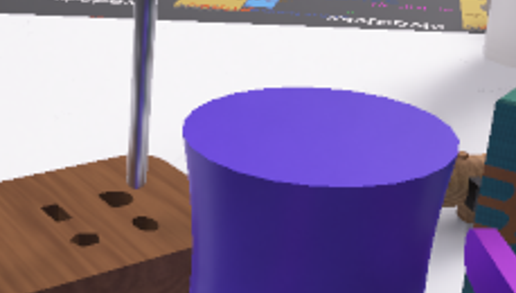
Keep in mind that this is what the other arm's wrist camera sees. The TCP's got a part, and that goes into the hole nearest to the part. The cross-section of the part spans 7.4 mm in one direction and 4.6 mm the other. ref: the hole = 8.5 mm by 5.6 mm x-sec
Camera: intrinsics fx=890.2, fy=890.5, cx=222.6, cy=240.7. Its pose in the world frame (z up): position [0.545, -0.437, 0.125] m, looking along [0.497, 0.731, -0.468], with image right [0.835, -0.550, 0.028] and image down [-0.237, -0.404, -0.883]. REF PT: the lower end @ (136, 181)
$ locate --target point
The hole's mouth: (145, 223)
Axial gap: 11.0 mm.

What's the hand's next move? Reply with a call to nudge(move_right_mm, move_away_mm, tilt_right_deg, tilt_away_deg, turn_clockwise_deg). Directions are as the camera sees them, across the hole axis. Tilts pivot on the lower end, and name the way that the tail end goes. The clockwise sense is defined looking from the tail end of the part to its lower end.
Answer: nudge(1.9, -0.1, -4, 8, -35)
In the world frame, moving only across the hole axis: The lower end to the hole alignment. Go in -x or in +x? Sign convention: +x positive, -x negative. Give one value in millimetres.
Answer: 1.7
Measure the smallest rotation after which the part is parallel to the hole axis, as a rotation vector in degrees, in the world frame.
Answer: [-8, 0, 0]
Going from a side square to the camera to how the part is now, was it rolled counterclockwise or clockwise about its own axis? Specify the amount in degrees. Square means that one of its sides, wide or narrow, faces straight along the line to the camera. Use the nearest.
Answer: Unclear from this view: probably between 29 degrees clockwise and 4 degrees counterclockwise. I'd look again from closer, or from another side.
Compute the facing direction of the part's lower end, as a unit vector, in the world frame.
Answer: [0.01, 0.15, -0.99]
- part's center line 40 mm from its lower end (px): (145, 16)
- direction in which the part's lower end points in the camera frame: [-0.10, 0.81, 0.57]
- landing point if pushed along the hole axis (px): (137, 223)
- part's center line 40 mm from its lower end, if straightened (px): (133, 8)
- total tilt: 8 degrees
